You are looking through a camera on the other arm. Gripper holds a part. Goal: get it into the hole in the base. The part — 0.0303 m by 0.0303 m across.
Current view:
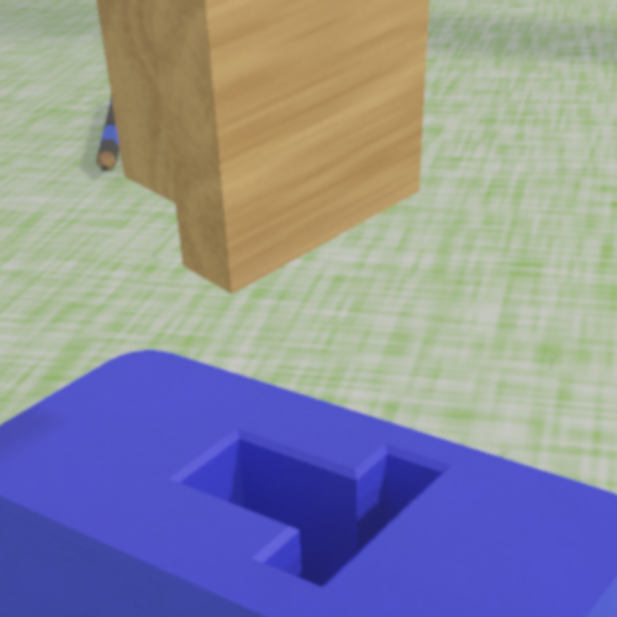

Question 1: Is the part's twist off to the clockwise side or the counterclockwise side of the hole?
clockwise

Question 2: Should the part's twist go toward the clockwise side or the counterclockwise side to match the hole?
counterclockwise

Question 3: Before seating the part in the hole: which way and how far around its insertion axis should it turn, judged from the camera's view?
counterclockwise 11°

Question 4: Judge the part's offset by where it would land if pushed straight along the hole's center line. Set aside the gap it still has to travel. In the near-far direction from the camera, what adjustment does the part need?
Move it nearer the camera.

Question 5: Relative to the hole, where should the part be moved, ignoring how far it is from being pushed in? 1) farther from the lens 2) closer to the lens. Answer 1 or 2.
2

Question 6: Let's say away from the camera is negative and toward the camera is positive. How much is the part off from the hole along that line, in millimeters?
-2 mm

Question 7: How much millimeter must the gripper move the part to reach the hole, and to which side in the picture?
4 mm to the right

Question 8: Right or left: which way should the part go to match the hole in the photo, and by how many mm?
Right, 4 mm

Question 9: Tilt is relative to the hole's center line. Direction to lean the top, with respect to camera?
Away from the camera.

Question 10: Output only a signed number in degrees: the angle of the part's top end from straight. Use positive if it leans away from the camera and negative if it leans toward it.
-9
